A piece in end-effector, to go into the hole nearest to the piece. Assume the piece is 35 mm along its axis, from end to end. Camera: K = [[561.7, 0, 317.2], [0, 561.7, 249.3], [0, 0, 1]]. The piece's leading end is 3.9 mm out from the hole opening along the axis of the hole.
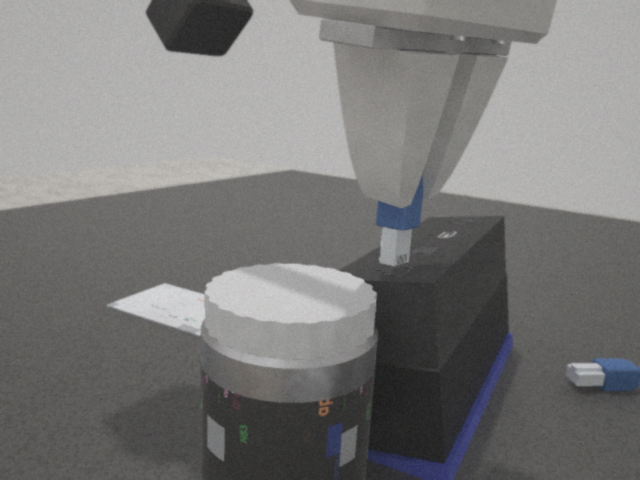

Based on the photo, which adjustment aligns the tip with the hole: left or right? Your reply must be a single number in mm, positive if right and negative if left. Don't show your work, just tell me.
1
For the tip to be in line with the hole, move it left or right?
right
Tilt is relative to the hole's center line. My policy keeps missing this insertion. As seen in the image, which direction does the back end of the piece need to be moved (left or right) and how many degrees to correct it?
Left, 9 degrees
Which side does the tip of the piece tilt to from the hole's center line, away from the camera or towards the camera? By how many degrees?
away, 1°
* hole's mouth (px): [398, 271]
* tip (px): [394, 262]
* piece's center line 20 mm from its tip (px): [399, 213]
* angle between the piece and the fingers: 10°
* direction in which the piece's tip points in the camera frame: [-0.06, 0.97, 0.24]
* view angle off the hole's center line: 76°
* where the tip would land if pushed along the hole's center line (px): [395, 271]
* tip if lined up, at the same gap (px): [398, 261]
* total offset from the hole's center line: 2 mm
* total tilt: 9°
